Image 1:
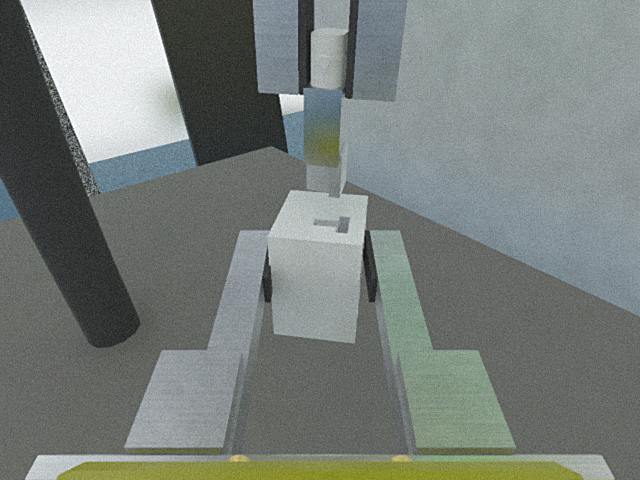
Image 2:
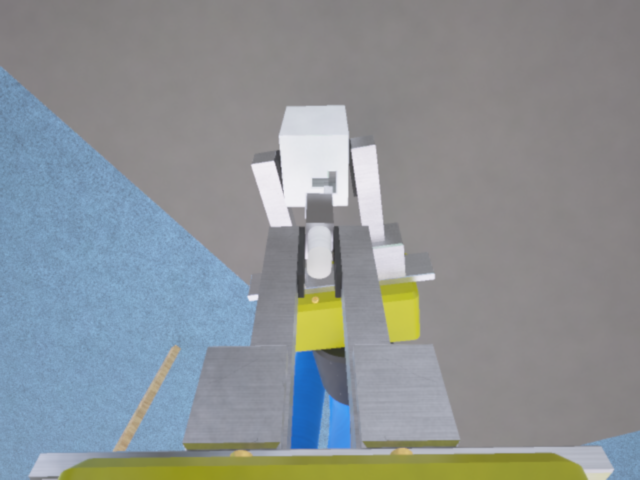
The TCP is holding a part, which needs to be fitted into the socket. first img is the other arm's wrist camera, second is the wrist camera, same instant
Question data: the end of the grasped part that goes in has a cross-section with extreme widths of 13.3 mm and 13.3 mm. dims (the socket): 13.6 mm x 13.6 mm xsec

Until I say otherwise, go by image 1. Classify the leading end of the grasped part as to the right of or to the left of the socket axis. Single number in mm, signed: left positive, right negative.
3
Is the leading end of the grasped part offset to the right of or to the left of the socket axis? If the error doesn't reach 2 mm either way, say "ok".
Left
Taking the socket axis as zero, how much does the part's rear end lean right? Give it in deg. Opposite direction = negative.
1
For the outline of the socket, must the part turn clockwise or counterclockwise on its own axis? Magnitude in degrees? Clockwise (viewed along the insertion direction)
Counterclockwise, 3°
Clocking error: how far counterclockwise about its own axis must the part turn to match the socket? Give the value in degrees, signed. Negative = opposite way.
3
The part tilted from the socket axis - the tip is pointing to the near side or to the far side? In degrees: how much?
Far side, 2°
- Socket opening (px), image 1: (331, 222)
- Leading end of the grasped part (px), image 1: (325, 188)
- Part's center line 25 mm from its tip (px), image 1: (327, 122)
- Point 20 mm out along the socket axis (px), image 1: (333, 174)
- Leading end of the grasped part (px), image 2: (318, 196)
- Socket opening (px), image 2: (324, 183)
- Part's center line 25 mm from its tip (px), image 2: (318, 224)
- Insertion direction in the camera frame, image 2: [0.01, -0.57, 0.82]
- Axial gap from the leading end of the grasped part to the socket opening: 14 mm
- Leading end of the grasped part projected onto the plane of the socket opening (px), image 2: (318, 184)
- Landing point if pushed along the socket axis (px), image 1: (324, 222)
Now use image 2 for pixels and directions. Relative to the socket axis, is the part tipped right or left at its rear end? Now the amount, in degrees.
Right, 1°
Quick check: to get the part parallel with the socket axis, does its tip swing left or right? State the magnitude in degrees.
Right, 1°
